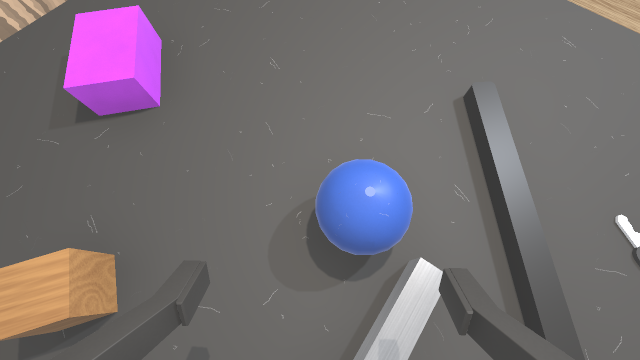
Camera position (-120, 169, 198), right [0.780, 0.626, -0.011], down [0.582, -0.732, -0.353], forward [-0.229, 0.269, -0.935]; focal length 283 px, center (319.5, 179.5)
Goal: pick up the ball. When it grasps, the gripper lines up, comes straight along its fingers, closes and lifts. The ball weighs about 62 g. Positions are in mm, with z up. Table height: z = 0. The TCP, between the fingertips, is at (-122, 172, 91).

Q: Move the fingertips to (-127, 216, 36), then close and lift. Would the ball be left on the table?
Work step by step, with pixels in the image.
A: Open fingertips: (292, 209) and (434, 213)
Their height above the table: 36 mm
Way in: clear.
The fingers overlap it by 20 mm from their tips.
Width at the pads: 54 mm
Once gripped, the pads press on it about 15° from head-on.
Weight: about 62 g
Center of mass: (362, 206)
The pads can hold that.
Answer: No.
